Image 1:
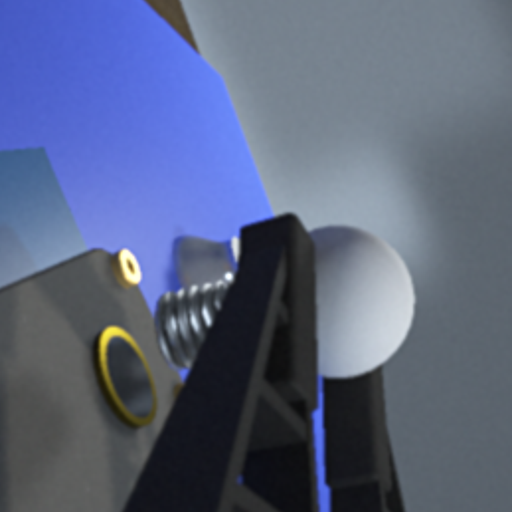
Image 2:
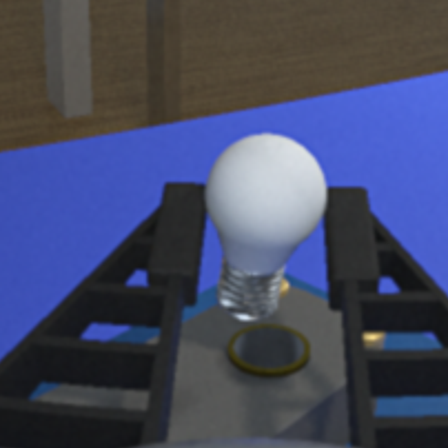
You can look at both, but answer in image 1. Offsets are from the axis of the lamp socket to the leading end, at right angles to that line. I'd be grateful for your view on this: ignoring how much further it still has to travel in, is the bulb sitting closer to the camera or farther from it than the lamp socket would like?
closer
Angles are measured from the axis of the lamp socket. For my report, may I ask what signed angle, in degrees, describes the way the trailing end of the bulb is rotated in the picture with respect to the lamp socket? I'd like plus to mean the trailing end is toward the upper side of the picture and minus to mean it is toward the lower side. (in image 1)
-11°
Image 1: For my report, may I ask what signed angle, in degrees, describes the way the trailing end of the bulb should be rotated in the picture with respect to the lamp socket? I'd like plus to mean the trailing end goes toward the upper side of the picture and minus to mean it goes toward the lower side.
+11°
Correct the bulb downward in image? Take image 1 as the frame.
Yes
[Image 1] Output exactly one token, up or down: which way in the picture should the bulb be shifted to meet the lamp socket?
down
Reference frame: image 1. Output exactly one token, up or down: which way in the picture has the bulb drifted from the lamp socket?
up
